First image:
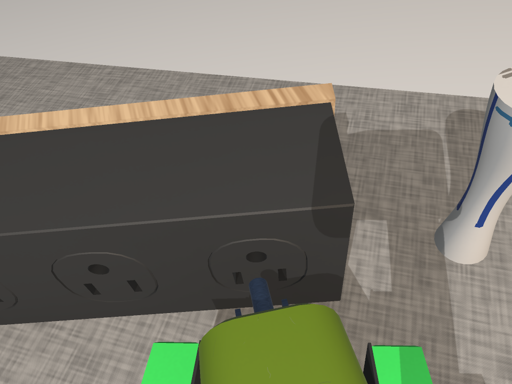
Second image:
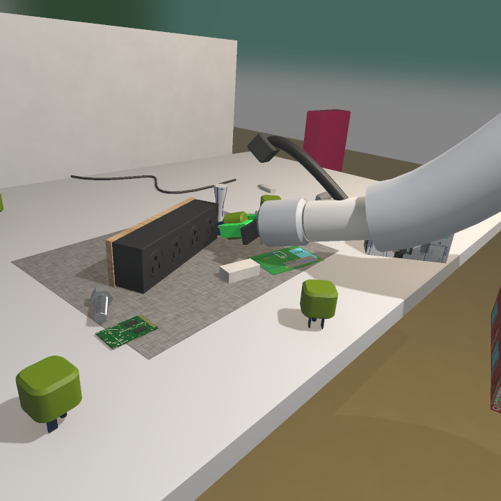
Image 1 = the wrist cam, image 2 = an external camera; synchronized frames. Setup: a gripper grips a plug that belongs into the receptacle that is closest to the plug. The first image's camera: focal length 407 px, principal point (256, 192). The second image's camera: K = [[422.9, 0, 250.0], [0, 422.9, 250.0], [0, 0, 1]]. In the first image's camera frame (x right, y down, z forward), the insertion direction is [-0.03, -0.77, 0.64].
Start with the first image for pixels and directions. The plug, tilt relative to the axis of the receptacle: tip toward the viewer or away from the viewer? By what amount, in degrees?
16° away
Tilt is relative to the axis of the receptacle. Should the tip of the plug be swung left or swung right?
It should be swung right.
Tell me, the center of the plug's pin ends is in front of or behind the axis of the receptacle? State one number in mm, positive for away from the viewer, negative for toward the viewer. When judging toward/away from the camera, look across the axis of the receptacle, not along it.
1
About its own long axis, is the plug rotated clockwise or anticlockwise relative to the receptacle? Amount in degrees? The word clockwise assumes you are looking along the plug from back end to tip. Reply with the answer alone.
1° clockwise
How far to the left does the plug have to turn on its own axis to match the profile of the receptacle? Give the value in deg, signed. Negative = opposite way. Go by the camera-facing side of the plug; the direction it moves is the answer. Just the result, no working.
1
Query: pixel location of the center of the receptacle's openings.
(258, 267)
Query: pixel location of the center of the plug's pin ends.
(259, 298)
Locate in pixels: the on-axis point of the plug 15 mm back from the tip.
(271, 346)
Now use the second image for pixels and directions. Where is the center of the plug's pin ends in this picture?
(216, 228)
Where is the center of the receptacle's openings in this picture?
(210, 226)
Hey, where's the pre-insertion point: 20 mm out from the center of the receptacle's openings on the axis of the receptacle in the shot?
(223, 229)
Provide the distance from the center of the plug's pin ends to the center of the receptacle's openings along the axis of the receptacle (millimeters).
9
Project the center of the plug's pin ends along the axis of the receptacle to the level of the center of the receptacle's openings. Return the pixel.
(210, 226)
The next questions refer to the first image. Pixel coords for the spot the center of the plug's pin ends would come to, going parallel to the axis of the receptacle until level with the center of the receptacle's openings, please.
(258, 269)
